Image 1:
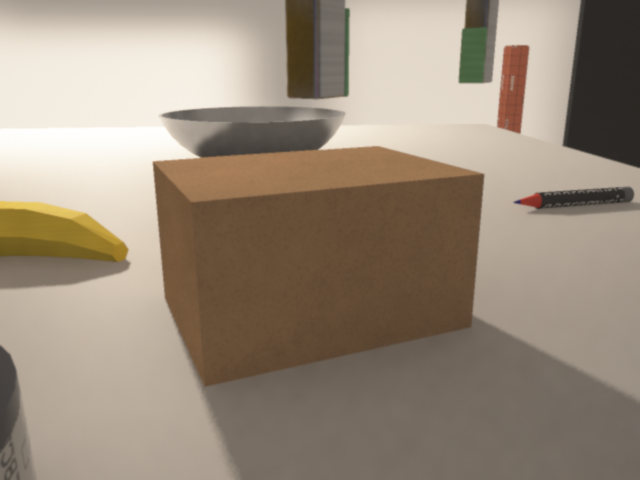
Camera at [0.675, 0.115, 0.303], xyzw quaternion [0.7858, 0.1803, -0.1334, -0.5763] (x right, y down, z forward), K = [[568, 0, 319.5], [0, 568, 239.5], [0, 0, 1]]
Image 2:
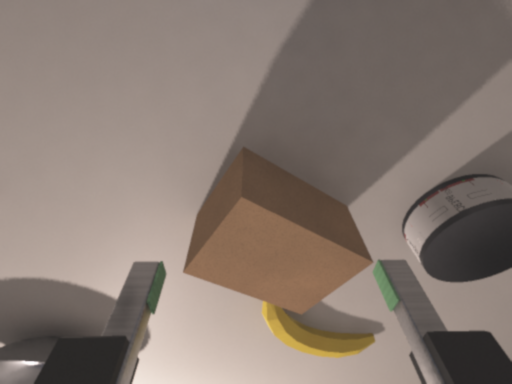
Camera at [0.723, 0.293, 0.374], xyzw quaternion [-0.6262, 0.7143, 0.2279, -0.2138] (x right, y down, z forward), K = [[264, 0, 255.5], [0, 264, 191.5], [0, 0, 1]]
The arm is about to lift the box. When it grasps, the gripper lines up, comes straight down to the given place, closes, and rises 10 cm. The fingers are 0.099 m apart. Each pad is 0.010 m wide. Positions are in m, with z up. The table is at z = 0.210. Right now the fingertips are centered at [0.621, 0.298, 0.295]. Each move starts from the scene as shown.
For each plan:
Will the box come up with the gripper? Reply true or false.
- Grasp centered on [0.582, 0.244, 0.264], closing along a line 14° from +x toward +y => false
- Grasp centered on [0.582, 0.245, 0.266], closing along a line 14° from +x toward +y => false
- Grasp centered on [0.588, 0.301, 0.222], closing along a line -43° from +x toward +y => true
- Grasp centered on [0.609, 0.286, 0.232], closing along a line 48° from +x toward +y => false
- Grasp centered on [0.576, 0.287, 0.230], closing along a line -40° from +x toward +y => true
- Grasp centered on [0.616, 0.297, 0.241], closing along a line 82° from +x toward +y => false
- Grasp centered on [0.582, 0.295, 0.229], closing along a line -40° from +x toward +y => true
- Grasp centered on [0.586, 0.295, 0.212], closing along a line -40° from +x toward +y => true
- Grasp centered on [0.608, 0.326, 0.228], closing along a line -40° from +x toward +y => true
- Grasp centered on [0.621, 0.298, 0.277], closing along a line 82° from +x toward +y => false
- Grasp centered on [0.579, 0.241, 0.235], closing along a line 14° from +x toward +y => false
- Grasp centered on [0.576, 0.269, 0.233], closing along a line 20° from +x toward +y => false
